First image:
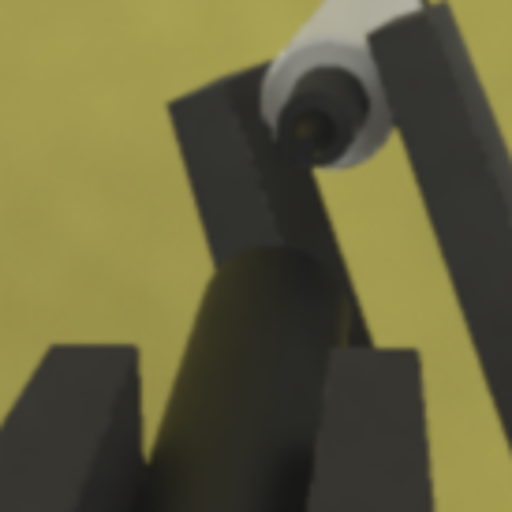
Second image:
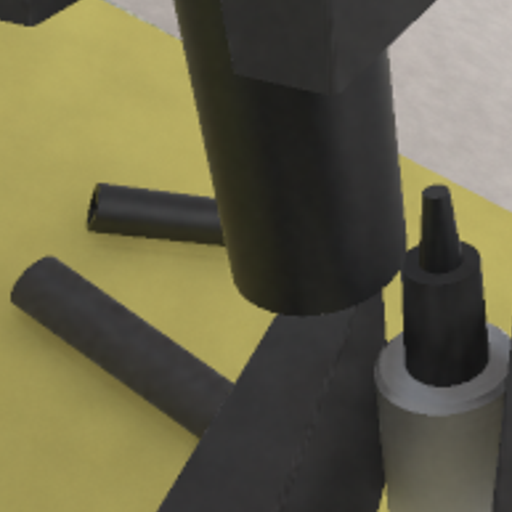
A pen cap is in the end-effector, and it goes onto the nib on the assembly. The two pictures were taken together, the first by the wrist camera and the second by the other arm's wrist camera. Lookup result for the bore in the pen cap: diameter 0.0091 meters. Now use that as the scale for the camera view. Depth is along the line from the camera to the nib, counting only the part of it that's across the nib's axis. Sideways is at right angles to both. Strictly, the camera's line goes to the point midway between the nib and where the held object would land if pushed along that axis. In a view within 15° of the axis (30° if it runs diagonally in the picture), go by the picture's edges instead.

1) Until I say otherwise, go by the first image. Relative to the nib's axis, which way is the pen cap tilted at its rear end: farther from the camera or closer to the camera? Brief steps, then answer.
Leading end at (275, 313)
20 mm back along its center line: (247, 439)
If it were straight, that would be at (231, 410)
The difference has a component of 20.2 px farther from the camera
At about 12.73 px/mm, that's 20.2 / 12.73 = 1.6 mm
Its rear end leans asin(1.6 / 20) = 5° that way, so its leading end points closer to the camera
Answer: farther

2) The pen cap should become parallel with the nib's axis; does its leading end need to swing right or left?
right

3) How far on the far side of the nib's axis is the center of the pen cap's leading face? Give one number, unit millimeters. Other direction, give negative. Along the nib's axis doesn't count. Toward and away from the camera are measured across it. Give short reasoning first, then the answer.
The first image: leading end at (275, 313), nib at (303, 149)
The second image: leading end at (321, 257), nib at (436, 191)
Let g be the gap along the axis, d the offset away from the first image's camera, and s the offset to the right in the first image
s ≈ 4.1 mm
In the first image it looks 13.4 mm out along the axis: 0.28 g + 0.96 d - 0.05 s = 13.4
In the second image it looks -4.2 mm out along the axis: 0.86 g - 0.29 d - 0.42 s = -4.2
Solving: g = 1.7 mm, d = 13.7 mm
Answer: +13.7
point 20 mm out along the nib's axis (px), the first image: (264, 217)
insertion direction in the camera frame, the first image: [0.06, -0.16, 0.98]
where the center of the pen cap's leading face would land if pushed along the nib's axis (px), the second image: (323, 276)
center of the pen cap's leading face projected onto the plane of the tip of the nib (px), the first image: (278, 305)

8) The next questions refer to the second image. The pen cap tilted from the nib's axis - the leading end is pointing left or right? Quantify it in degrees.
right, 1°

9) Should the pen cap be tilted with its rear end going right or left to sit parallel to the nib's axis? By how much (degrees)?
right, 1°
